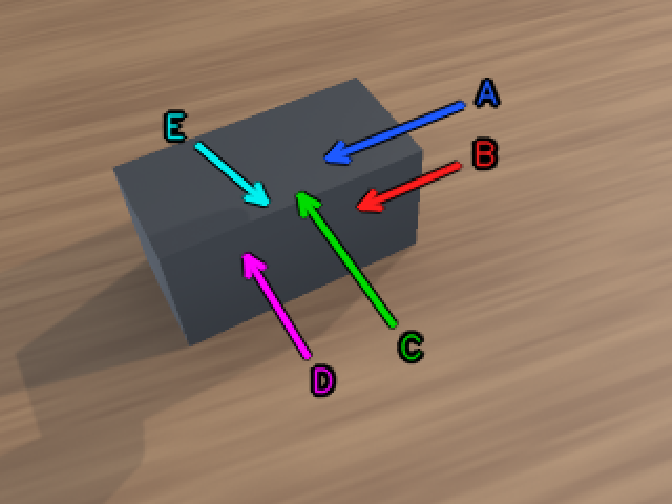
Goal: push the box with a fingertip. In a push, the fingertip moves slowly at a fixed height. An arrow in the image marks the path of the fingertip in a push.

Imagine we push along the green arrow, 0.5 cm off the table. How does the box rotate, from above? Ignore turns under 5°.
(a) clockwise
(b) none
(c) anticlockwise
c
